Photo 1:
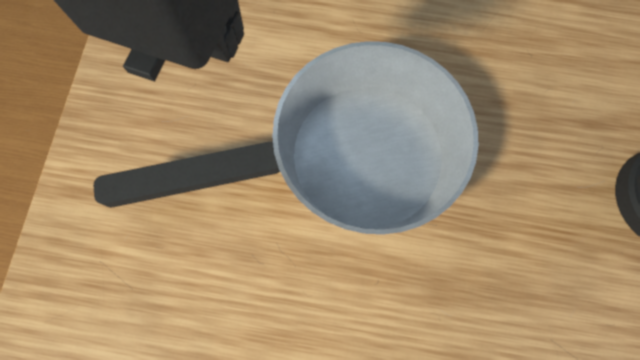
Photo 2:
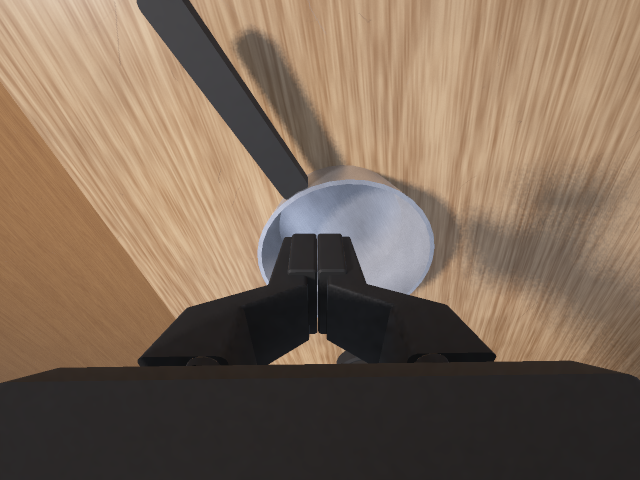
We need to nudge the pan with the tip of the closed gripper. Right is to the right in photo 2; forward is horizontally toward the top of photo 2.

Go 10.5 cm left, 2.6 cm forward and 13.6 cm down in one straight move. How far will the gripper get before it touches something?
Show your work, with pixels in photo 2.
Path of the gripper's tip: (317, 265) to (166, 112)
Height above the table: 17.1 cm to 3.5 cm
Nothing is in the way.
Answer: All the way
